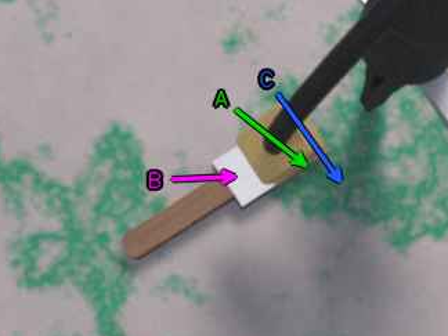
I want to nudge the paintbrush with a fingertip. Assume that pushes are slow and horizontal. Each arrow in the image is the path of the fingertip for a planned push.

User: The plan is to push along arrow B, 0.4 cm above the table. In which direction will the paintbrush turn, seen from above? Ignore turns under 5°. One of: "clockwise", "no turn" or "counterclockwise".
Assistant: no turn
